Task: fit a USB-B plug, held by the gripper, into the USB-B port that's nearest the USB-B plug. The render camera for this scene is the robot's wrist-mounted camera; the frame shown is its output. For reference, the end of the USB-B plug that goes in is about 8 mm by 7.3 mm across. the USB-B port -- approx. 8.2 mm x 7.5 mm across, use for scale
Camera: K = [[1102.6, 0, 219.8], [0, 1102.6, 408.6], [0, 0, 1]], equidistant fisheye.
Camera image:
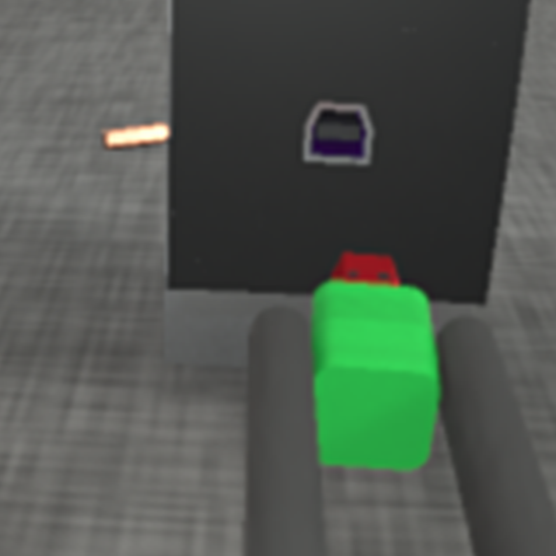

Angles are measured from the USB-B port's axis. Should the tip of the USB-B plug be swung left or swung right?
It should be swung left.
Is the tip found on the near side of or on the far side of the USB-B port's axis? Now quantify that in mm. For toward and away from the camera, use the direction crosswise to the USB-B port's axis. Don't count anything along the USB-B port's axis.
far side, 6.7 mm
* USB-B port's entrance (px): (338,133)
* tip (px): (364,281)
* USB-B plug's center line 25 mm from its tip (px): (371,392)
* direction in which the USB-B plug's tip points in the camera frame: [0.08, -0.55, 0.83]
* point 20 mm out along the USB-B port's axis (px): (348,182)
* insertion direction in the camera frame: [0.03, -0.55, 0.84]
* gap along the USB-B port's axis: 35.9 mm
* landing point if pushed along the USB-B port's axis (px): (344,175)
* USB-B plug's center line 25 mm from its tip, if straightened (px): (383,392)
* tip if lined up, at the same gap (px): (358,231)
